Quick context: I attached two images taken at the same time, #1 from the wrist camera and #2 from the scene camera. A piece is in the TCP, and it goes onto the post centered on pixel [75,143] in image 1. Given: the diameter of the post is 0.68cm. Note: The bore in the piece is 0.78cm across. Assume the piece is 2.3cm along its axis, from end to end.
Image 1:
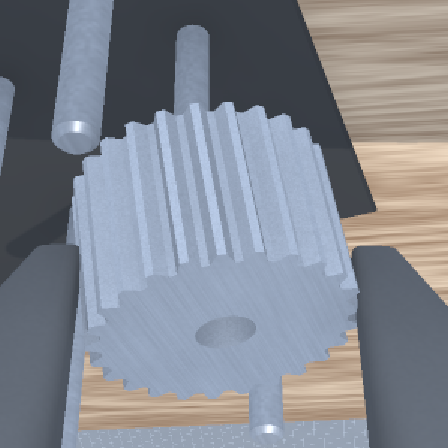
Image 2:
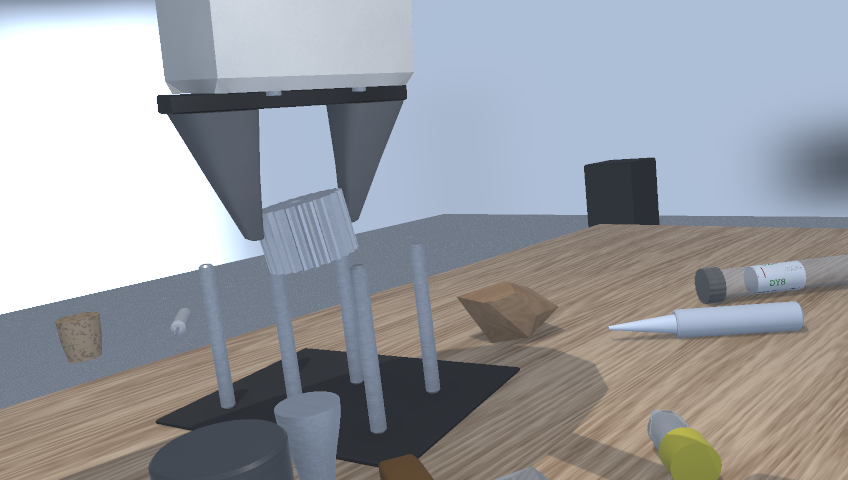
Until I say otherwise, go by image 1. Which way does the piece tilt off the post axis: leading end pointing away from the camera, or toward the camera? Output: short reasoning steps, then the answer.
Leading end at (199, 187)
20 mm back along its center line: (221, 309)
If it were straight, that would be at (198, 306)
The difference has a component of 4.1 px away from the camera
At about 4.56 px/mm, that's 4.1 / 4.56 = 0.9 mm
Its tail end leans asin(0.9 / 20) = 3° that way, so its leading end points toward the camera
Final answer: Toward
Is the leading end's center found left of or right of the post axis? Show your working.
Leading end at (199, 187), post at (75, 143)
Gap along the axis ≈ 5.8 mm
Pushed straight on, it lands at (200, 156)
Its miss has a component of 125.4 px right
Scale that way ≈ 7.14 px/mm
Offset = 125.4 / 7.14 = 17.6 mm
Final answer: Right
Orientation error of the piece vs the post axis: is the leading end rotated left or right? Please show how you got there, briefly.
Leading end at (199, 187)
20 mm back along its center line: (221, 309)
If it were straight, that would be at (198, 306)
The difference has a component of 24.2 px right
At about 7.86 px/mm, that's 24.2 / 7.86 = 3.1 mm
Its tail end leans asin(3.1 / 20) = 9° that way, so its leading end points left
Final answer: Left
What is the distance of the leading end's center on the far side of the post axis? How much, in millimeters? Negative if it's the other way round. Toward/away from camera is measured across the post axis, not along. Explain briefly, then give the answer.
Image 1: leading end at (199, 187), post at (75, 143)
Image 2: leading end at (314, 259), post at (357, 265)
Let g be the gap along the axis, d the offset away from image 1's camera, and s the offset to the right in image 1
s ≈ 17.6 mm
In image 1 it looks 4.1 mm out along the axis: 0.74 g + 0.68 d - 0.05 s = 4.1
In image 2 it looks 4.5 mm out along the axis: 0.98 g + 0.15 d - 0.08 s = 4.5
Solving: g = 5.9 mm, d = 0.9 mm
Final answer: +0.9
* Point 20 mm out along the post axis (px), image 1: (62, 257)
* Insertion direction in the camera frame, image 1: [-0.02, -0.74, 0.67]
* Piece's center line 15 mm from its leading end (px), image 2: (303, 222)
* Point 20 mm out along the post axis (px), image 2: (351, 215)
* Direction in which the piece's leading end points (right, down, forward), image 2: [0.26, 0.95, 0.19]
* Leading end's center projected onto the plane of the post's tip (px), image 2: (316, 273)
